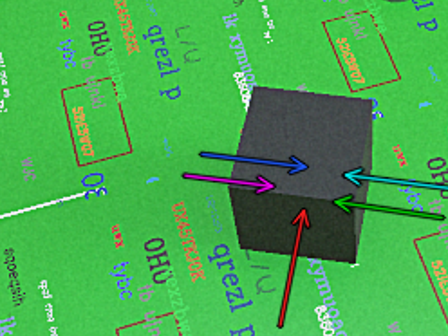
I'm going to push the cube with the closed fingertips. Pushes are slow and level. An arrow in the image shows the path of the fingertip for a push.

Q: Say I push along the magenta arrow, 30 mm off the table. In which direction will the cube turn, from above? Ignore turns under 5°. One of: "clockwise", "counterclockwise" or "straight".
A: counterclockwise
